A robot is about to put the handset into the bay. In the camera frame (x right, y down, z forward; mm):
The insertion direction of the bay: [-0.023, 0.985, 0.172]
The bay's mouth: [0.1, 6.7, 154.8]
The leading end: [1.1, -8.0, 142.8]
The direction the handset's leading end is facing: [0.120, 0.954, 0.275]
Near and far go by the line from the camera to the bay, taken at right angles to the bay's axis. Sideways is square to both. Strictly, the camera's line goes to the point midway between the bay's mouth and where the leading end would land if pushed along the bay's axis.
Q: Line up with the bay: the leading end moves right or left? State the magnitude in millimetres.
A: Left, 0.7 mm
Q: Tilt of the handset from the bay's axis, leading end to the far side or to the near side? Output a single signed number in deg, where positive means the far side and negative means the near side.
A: 6
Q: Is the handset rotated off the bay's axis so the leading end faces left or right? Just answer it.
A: Right
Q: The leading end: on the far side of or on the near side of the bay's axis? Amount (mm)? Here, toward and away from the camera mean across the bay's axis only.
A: Near side, 9.2 mm
